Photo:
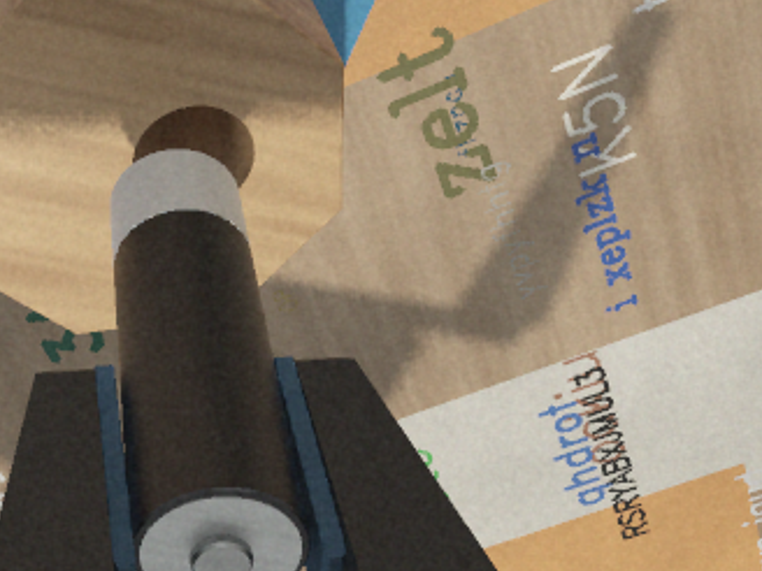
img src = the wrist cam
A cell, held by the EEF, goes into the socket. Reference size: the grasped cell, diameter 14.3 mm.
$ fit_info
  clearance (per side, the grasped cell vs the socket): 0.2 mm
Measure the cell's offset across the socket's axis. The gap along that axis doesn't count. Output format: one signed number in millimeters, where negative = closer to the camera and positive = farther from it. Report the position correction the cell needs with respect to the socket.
3.9

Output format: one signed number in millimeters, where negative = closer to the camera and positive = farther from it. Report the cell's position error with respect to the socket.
-3.9

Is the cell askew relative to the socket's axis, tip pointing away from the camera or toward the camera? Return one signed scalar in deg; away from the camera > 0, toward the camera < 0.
1

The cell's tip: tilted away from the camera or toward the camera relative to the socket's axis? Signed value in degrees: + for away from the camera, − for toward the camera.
1

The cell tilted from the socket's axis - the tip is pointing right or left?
right

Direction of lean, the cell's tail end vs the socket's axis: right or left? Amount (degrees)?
3° left

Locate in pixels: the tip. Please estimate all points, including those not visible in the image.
(174, 202)

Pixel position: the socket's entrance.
(193, 159)

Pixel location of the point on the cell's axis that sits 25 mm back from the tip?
(193, 349)

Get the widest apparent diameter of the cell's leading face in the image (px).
130

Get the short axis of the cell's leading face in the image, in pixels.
106

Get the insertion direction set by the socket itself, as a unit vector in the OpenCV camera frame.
[-0.05, -0.60, 0.80]

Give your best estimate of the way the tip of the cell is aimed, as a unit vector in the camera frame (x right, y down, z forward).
[0.01, -0.59, 0.80]

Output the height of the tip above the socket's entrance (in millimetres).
13.1

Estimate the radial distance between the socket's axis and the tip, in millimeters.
5.1
